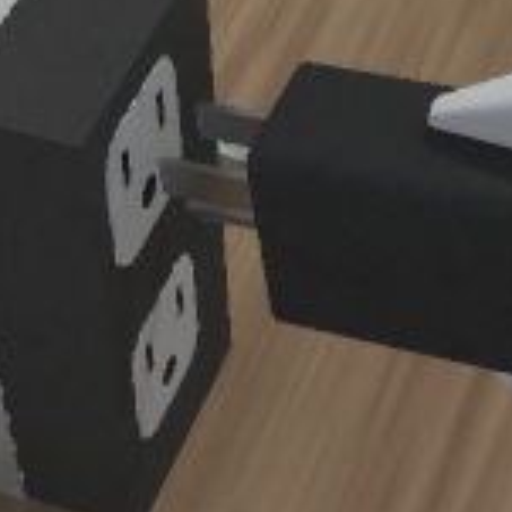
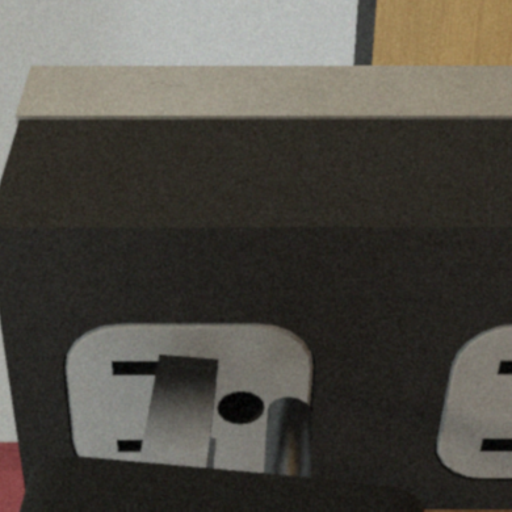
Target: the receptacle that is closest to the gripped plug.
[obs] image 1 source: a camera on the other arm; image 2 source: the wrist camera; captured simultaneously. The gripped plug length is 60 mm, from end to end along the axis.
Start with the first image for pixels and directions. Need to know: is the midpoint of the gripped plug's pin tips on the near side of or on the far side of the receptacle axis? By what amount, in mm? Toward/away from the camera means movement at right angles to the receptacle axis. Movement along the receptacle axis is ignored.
far side, 7.0 mm
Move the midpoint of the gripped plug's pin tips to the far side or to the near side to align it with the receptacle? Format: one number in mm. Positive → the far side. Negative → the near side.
-7.0
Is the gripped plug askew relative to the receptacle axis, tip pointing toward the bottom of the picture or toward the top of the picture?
down
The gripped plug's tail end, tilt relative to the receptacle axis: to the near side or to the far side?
near side
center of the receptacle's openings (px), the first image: (146, 163)
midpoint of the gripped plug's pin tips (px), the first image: (185, 171)
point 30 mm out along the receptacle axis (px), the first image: (340, 211)
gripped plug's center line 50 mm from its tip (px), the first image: (504, 236)
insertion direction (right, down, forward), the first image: [-0.93, -0.21, 0.31]
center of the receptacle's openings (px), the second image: (189, 408)
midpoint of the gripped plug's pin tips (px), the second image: (235, 403)
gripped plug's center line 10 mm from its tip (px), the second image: (228, 480)
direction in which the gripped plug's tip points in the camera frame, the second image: [0.10, -0.57, 0.81]
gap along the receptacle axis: 3.8 mm
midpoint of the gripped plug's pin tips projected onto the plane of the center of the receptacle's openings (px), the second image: (234, 378)
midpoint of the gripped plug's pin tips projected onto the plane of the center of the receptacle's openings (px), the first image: (161, 165)
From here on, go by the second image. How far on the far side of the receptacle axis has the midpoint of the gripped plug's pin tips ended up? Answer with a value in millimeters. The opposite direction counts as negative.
-4.7
